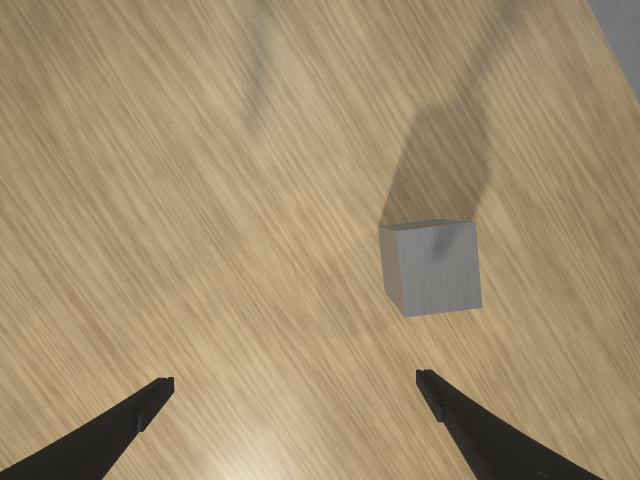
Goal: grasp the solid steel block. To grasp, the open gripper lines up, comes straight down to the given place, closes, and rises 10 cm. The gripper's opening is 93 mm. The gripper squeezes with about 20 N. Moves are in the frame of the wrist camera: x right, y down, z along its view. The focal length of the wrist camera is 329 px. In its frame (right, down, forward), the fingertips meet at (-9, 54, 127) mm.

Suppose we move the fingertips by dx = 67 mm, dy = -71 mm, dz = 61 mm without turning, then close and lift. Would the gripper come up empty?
Yes.

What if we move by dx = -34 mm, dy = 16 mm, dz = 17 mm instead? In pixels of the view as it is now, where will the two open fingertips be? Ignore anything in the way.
(112, 402) and (326, 396)

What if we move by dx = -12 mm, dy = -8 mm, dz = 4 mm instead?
(148, 359) and (381, 352)

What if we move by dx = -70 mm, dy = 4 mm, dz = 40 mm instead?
(71, 356) and (255, 351)

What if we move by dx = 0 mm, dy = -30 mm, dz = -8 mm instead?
(165, 310) and (422, 303)

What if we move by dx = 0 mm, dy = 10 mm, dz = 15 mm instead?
(189, 393) and (405, 386)

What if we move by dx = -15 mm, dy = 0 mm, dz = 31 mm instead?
(171, 355) and (365, 349)
